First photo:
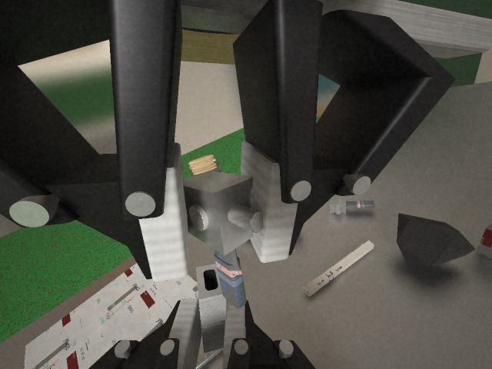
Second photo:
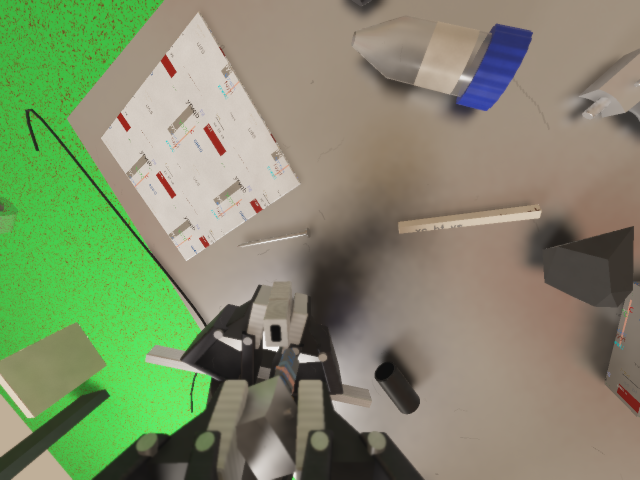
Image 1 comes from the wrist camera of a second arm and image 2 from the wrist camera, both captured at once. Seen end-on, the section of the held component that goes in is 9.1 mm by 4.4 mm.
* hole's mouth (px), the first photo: [210, 279]
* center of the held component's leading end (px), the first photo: [234, 298]
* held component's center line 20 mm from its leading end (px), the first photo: [224, 249]
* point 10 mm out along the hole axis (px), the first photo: [209, 260]
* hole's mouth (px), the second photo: [275, 333]
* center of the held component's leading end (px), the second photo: [291, 356]
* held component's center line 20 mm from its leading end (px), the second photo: [281, 390]
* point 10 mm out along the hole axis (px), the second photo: [272, 349]
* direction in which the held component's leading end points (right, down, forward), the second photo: [0.12, -0.21, 0.97]
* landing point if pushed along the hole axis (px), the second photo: [292, 353]
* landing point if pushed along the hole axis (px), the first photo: [234, 302]

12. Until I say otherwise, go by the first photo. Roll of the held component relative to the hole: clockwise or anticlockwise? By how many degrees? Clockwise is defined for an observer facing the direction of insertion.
27° anticlockwise

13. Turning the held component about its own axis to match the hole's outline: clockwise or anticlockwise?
clockwise

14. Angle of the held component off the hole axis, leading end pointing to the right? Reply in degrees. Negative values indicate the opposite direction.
9

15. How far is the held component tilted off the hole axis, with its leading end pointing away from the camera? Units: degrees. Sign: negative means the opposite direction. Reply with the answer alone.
-7

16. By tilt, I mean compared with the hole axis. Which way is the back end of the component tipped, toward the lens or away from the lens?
Away from the lens

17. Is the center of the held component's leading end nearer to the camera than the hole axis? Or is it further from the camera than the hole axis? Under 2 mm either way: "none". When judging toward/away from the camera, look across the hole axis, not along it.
nearer

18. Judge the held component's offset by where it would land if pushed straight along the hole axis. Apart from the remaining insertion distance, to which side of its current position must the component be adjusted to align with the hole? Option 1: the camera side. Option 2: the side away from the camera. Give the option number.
2

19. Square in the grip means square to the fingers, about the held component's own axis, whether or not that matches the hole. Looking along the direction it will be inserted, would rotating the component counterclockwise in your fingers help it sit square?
No
